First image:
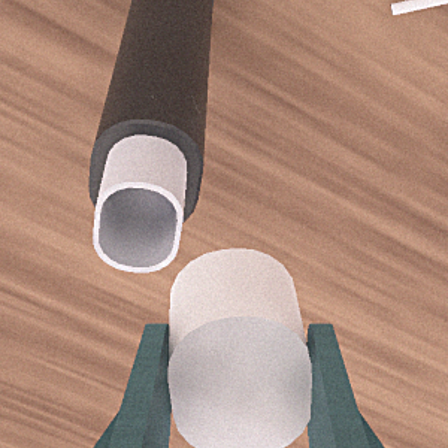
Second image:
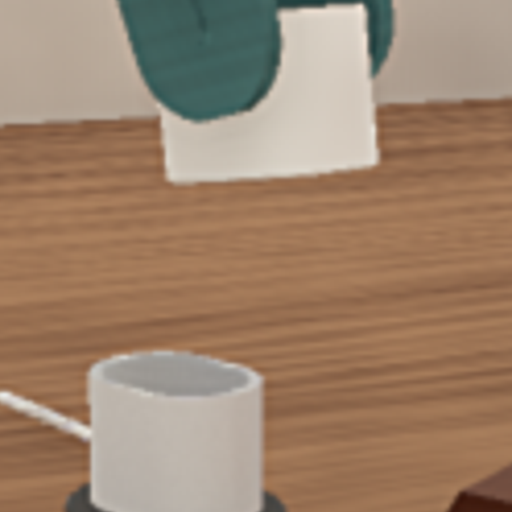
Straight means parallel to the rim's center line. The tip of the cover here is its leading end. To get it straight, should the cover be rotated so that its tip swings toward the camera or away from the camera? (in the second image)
Away from the camera

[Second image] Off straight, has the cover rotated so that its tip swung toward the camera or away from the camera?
Toward the camera

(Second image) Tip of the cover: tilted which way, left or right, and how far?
6° to the right

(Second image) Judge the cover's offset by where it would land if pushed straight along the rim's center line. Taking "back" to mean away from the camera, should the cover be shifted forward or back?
forward

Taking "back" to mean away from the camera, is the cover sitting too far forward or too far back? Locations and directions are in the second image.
too far back

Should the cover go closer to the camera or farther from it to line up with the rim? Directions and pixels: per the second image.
Closer

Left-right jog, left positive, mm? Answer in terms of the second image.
11 mm

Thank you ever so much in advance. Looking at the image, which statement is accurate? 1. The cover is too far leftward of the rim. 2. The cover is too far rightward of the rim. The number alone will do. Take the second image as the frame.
2

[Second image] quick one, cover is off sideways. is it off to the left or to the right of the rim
to the right
